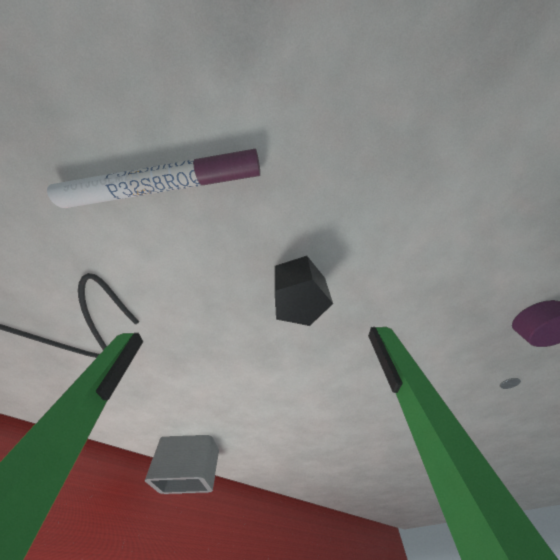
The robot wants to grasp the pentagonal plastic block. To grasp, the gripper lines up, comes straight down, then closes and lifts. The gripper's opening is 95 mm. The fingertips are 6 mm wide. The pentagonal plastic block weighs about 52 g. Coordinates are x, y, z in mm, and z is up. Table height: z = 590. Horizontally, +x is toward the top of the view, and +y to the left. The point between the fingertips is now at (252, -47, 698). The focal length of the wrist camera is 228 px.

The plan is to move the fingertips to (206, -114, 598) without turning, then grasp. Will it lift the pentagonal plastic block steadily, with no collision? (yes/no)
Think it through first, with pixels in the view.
Open fingertips: (289, 284) and (394, 281)
Their height above the table: 8 mm
Way in: a finger hits the pentagonal plastic block at (290, 303).
Answer: no
